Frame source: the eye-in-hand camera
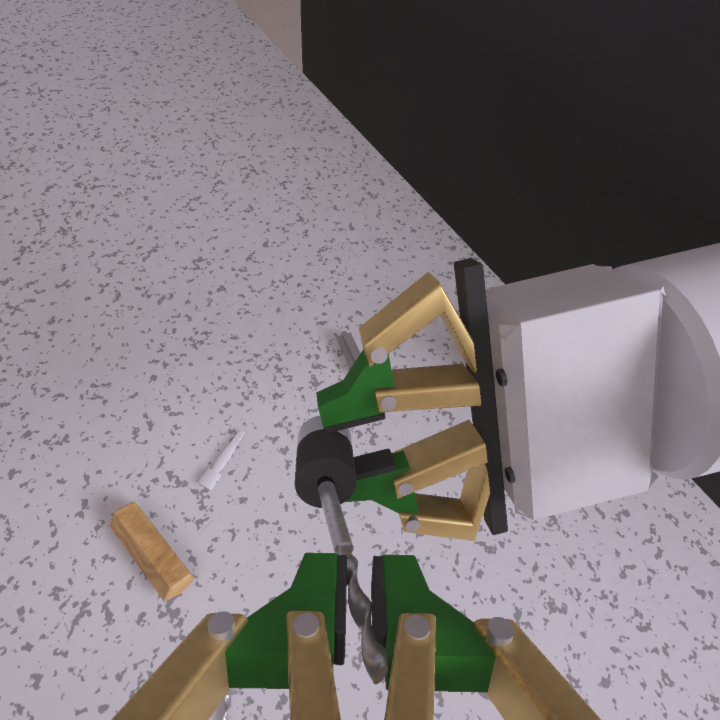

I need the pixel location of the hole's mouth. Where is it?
x=325, y=483
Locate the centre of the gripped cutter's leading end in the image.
x=325, y=487
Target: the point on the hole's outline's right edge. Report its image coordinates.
x=334, y=483
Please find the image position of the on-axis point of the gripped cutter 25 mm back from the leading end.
x=344, y=551
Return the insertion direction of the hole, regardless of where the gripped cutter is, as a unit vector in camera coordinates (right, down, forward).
[-0.08, -0.40, 0.91]
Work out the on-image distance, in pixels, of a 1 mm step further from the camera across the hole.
2.9
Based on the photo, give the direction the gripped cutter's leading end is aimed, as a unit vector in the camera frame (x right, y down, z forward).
[-0.23, -0.36, 0.90]
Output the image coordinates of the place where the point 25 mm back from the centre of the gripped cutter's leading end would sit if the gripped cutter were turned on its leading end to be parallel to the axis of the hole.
x=327, y=556
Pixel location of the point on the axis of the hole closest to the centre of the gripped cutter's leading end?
x=325, y=487
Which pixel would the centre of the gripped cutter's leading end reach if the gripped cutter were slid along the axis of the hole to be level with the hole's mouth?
x=325, y=483
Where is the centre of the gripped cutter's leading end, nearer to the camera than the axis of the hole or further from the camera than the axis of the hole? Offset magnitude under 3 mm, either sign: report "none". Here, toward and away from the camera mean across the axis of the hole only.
none
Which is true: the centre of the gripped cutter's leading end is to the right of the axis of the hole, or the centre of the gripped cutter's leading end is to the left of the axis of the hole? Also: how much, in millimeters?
Right, 0.1 mm
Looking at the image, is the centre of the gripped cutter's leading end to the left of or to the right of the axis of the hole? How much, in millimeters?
Right, 0.1 mm
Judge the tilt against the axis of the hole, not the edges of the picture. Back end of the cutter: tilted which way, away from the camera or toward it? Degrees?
Toward the camera, 2.1°
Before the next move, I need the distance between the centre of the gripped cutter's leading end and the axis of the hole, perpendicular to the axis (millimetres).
0.1 mm
